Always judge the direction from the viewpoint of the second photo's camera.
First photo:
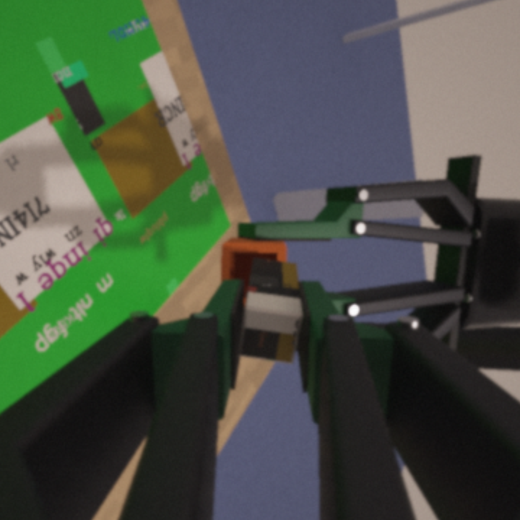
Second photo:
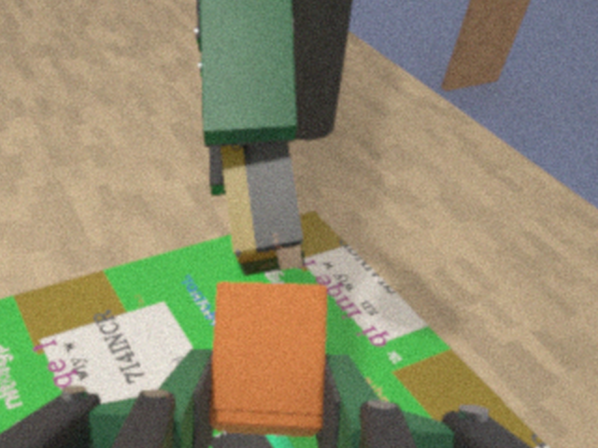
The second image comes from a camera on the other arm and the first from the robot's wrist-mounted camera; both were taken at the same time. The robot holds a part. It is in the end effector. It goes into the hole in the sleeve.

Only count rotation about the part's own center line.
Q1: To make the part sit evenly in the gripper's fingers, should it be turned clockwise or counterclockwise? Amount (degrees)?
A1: Clockwise, 7.2°
